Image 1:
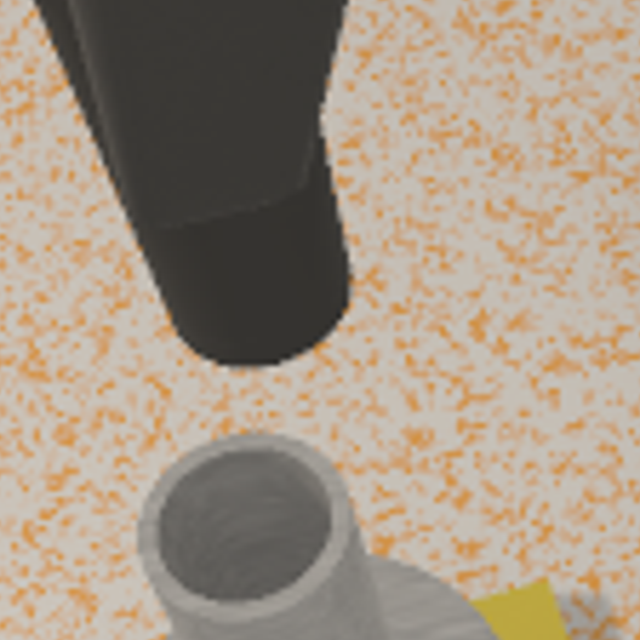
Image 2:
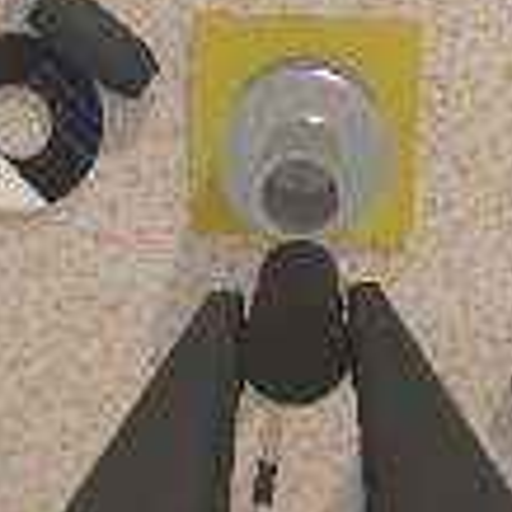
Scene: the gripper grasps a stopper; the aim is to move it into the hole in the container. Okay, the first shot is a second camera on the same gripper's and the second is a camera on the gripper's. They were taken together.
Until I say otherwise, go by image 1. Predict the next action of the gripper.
Move the stopper 8.2 mm left. Then push it straight in.
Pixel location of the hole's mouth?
x=243, y=523
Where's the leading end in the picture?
x=260, y=292
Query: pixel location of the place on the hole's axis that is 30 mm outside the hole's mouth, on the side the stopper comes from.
x=172, y=340
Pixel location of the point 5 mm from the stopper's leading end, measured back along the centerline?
x=248, y=254
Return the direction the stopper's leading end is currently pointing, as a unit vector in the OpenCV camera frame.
[0.19, 0.51, 0.84]
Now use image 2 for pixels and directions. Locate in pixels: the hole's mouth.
x=300, y=197
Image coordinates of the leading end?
x=299, y=278
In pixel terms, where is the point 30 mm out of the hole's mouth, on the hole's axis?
x=297, y=233
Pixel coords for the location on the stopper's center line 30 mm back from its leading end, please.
x=295, y=333
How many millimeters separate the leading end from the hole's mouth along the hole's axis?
32.2 mm
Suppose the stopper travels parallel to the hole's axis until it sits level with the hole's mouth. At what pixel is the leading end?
x=301, y=233
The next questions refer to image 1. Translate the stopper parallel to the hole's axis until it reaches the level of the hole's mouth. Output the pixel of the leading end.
x=324, y=495
